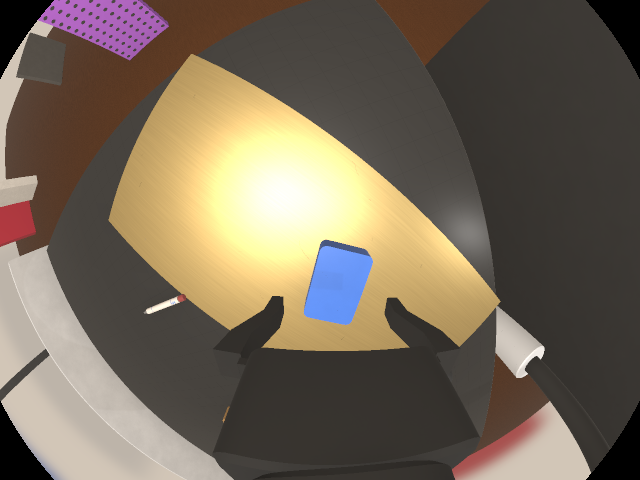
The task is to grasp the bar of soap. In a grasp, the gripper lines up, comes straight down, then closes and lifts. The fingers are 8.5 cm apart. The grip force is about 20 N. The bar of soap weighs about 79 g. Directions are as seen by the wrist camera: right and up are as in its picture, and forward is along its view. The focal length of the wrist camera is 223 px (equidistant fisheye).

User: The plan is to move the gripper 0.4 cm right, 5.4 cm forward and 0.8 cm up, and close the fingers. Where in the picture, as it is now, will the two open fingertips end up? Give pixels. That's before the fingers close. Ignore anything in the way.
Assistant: (295, 283) and (375, 284)

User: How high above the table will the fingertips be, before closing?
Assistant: 0.9 cm

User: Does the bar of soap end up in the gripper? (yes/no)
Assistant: yes

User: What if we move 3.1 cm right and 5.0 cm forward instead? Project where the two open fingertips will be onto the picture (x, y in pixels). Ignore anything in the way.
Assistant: (321, 291) and (399, 291)

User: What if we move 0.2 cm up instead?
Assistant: (283, 302) and (385, 303)

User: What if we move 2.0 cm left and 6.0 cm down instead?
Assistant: (265, 364) and (359, 368)

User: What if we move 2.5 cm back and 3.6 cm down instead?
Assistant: (280, 357) and (390, 357)

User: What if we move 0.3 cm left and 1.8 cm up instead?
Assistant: (279, 283) and (383, 285)

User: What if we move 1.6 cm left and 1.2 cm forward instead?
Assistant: (267, 300) and (363, 303)

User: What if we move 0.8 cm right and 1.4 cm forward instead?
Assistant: (294, 300) and (389, 301)
